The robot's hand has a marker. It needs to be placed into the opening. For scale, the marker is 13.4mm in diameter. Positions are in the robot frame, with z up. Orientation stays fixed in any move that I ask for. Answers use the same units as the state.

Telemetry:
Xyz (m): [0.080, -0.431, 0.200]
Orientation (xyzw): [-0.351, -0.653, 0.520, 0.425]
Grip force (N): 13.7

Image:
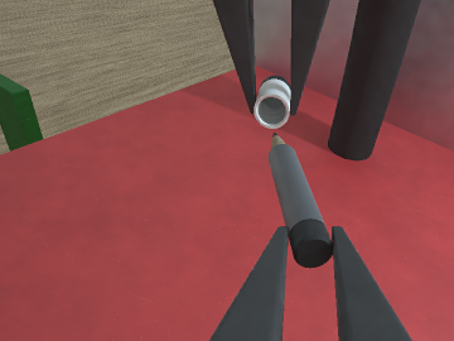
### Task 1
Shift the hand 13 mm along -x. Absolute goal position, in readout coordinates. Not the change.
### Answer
[0.067, -0.431, 0.200]
